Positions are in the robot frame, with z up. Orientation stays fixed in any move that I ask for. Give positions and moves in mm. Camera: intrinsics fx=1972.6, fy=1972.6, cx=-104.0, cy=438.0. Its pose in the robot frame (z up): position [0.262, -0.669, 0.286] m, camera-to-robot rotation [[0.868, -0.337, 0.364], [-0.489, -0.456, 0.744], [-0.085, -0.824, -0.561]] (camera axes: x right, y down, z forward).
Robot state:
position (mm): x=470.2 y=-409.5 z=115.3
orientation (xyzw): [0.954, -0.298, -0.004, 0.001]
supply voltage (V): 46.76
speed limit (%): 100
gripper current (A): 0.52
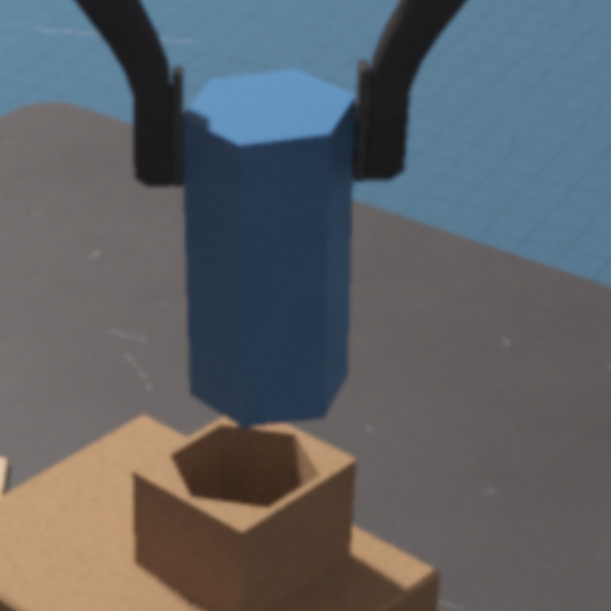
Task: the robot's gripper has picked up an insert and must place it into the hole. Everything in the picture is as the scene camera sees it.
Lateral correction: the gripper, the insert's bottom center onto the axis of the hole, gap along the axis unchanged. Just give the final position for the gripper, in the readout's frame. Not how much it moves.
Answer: x=471.9 y=-399.9 z=115.3
